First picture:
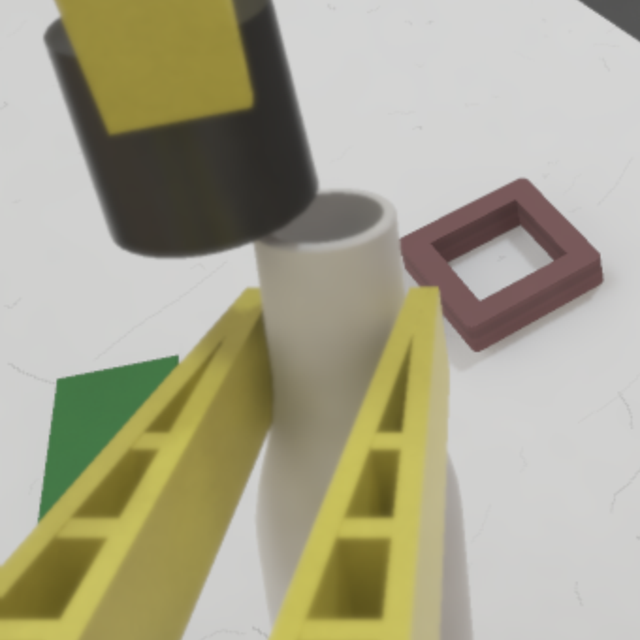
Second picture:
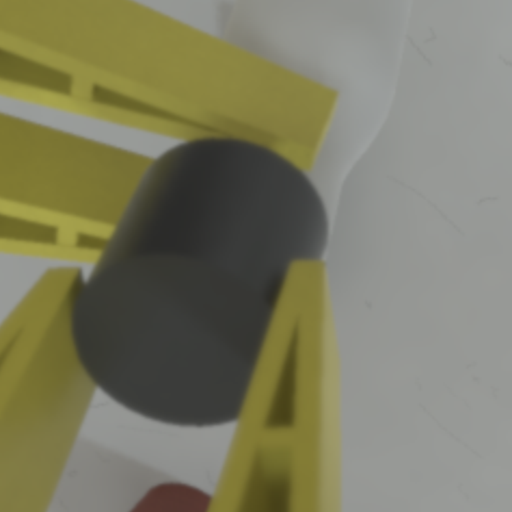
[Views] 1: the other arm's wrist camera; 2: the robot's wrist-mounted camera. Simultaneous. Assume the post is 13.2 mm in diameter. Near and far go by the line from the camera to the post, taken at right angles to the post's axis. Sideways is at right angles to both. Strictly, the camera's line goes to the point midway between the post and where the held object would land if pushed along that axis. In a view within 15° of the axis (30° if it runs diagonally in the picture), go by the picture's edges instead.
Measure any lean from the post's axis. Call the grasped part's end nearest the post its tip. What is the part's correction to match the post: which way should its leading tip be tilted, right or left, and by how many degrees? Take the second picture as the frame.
Left, 4 degrees
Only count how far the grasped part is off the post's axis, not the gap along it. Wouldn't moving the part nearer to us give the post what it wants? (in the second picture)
No
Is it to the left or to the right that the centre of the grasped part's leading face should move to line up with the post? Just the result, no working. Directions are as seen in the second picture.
right
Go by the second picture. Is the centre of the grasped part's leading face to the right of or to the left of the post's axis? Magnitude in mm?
left, 3 mm
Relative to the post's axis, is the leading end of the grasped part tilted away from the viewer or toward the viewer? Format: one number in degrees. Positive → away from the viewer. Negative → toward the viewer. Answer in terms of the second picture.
5
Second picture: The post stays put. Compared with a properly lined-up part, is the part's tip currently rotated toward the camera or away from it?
The tip is rotated 5° away from the camera.
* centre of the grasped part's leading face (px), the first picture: (216, 207)
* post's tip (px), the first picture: (324, 217)
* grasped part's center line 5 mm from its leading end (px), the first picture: (202, 159)
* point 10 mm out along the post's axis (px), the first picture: (312, 119)
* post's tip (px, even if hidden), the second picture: (253, 275)
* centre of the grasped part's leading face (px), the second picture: (232, 218)
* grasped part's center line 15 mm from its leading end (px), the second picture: (191, 314)
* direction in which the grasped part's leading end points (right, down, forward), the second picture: [0.03, -0.51, 0.86]
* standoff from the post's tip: 2 mm
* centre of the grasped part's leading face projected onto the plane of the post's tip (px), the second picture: (237, 203)
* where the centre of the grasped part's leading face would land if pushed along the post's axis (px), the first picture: (220, 229)
